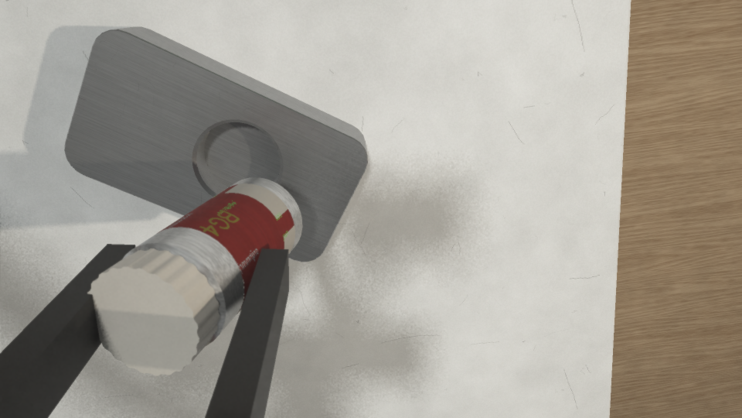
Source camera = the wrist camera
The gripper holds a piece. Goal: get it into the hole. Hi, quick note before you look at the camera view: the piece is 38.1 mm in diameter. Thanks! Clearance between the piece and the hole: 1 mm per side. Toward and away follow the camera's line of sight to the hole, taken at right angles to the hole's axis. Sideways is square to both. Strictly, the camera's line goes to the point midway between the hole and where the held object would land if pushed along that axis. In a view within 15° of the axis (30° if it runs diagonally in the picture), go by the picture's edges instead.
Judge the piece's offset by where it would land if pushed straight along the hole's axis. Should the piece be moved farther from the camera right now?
No
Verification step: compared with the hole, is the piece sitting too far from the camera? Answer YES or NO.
YES
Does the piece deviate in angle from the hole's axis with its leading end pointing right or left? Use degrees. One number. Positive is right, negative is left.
14.0
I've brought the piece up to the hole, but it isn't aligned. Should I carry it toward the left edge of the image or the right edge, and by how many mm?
The left edge, 20.9 mm
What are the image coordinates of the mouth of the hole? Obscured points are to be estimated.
[238, 164]
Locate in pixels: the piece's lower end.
[263, 217]
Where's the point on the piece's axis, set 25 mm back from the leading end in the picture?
[237, 240]
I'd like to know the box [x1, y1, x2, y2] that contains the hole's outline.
[195, 123, 279, 202]
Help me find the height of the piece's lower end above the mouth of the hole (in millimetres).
30.7
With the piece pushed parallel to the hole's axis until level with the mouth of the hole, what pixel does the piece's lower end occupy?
[272, 193]
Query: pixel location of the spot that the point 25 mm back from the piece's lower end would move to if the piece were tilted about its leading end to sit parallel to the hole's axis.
[253, 242]
